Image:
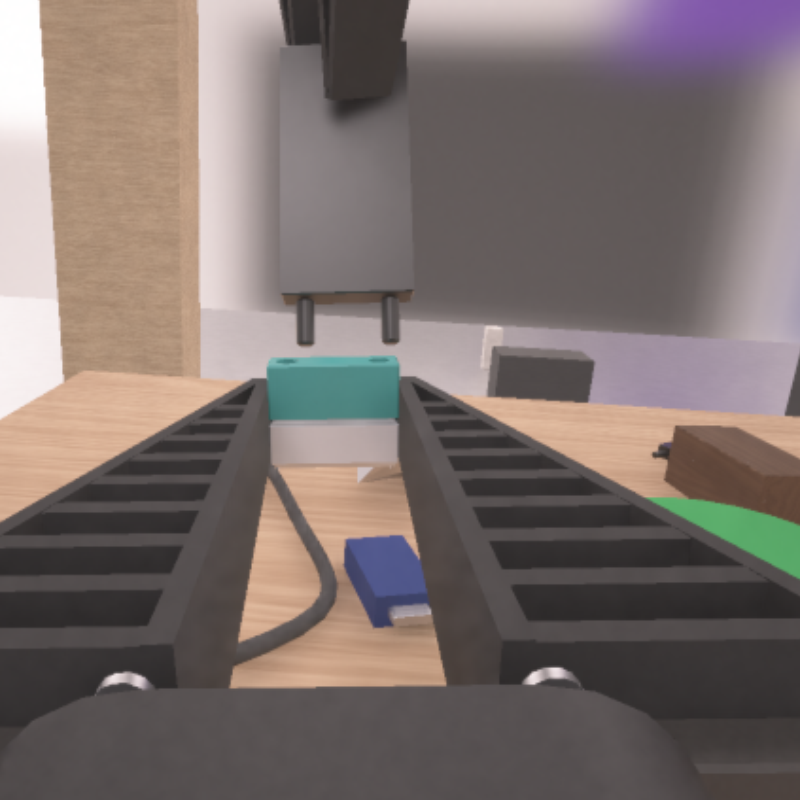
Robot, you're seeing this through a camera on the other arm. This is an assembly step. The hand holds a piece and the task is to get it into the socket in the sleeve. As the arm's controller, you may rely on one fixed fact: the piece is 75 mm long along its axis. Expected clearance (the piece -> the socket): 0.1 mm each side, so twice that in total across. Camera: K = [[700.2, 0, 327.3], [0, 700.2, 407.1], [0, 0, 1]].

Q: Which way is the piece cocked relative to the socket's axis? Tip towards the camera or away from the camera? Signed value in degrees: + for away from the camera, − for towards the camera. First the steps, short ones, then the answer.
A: If it were straight, the piece would be seen about 78° from end-on
It's seen about 104° from end-on
Its tail end leans 104 - 78 = 26° away from the camera, so its tip points towards the camera
Answer: -26
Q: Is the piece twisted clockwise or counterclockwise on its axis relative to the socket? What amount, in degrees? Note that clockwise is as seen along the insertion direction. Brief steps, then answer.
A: Across its tip, its midline runs from (296, 345) to (400, 343)
Matched to the socket, that would run from (296, 345) to (399, 343)
So it's rolled about 2° clockwise
Answer: 2 degrees clockwise
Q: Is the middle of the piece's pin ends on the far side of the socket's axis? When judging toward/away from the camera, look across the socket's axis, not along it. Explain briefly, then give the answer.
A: Tip at (348, 344), socket at (333, 360)
Gap along the axis ≈ 1.0 mm
Pushed straight in, it lands at (348, 348)
Its miss has a component of 11.5 px away from the camera
Scale that way ≈ 0.95 px/mm
Offset = 11.5 / 0.95 = 12.1 mm
Answer: yes
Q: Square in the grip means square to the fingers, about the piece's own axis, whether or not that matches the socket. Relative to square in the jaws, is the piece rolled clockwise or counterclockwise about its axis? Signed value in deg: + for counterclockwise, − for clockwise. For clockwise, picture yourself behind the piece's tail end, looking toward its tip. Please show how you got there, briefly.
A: Across its tip, its midline runs from (296, 345) to (400, 343)
Square in the fingers, that would run from (301, 339) to (392, 349)
So it's rolled about 29° clockwise
Answer: -29
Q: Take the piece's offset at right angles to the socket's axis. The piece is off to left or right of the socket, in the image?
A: Right
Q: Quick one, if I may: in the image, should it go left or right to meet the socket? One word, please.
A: left
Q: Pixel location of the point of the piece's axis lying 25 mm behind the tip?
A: (346, 242)
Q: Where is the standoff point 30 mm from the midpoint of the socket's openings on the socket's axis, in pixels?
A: (330, 218)
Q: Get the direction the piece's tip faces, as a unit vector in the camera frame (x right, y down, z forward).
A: [0.01, 0.99, -0.15]
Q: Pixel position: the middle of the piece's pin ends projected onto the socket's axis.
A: (332, 356)
